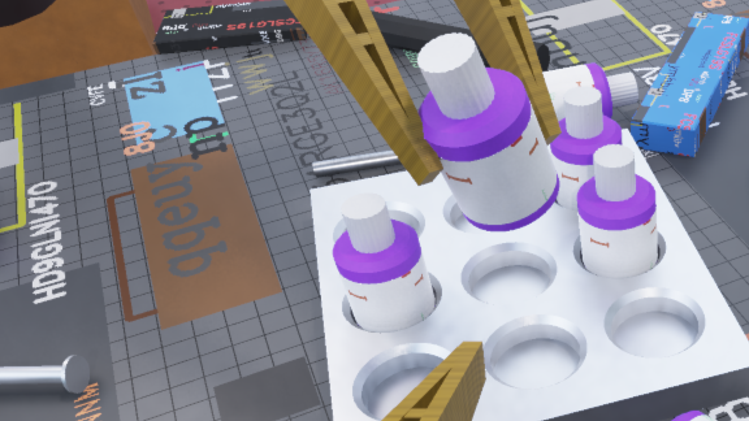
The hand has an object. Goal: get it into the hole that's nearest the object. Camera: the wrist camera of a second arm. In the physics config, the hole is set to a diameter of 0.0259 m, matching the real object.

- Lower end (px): (513, 198)
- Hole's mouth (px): (534, 350)
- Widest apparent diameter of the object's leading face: 84 px
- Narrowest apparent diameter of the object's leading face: 58 px
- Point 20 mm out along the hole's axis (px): (526, 298)

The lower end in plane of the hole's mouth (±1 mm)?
No
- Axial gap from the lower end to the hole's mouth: 55 mm
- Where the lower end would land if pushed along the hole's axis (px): (539, 357)
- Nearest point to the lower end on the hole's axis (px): (508, 192)
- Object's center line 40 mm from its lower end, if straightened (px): (486, 40)

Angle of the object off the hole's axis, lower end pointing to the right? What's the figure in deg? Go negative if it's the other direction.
11

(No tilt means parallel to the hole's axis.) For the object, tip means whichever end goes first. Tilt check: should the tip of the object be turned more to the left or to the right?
left

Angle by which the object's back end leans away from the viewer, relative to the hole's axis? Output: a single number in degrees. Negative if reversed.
-8

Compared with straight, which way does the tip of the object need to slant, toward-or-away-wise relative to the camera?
Toward the camera

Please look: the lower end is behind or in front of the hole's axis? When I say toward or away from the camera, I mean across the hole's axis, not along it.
In front

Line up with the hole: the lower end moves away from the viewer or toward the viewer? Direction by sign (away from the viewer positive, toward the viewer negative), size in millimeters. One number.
3

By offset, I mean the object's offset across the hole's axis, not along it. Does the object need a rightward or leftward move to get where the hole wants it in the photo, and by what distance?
Leftward, 1 mm

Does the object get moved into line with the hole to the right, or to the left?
left
